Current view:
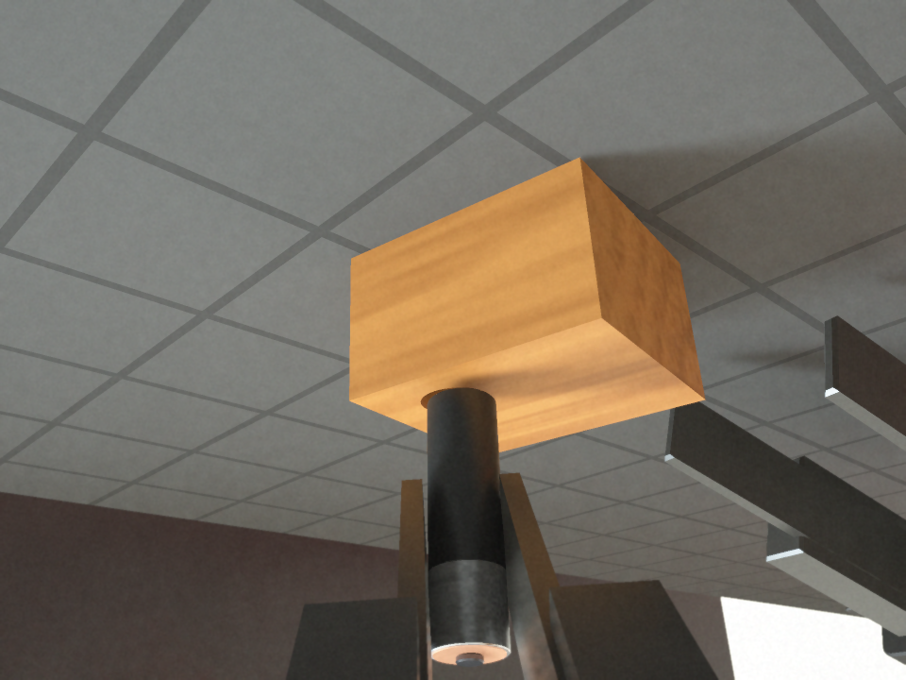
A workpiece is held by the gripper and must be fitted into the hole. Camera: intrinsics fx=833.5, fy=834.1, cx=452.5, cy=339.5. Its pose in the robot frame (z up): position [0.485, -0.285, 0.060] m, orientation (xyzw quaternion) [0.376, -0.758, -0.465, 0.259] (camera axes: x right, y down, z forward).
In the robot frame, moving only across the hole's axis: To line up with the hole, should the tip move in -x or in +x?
-x
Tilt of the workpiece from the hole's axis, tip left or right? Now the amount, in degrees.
Right, 1.0°
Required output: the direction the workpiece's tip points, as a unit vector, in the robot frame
[-0.13, 0.07, -0.99]
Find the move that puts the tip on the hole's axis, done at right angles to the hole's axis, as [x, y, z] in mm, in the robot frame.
[-4.5, 4.5, 0.0]
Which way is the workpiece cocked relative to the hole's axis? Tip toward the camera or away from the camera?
Away
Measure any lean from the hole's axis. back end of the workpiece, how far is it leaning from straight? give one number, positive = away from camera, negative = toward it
-8.4°
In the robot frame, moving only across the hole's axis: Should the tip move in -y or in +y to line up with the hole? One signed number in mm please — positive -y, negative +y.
-4.5
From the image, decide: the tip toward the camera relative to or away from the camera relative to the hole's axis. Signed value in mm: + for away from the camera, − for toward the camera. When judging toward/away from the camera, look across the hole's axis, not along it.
-6.3
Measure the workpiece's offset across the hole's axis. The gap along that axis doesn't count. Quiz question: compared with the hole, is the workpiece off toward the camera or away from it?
Toward it
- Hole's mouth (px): (455, 401)
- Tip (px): (461, 404)
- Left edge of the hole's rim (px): (420, 402)
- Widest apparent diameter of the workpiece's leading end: 69 px
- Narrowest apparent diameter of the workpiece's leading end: 34 px
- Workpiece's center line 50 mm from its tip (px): (469, 655)
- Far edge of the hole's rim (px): (456, 413)
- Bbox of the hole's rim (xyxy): [420, 387, 490, 413]
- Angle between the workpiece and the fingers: 44.3°
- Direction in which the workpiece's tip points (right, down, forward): [-0.02, -0.83, 0.56]
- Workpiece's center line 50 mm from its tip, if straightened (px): (474, 662)
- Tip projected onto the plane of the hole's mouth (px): (460, 389)
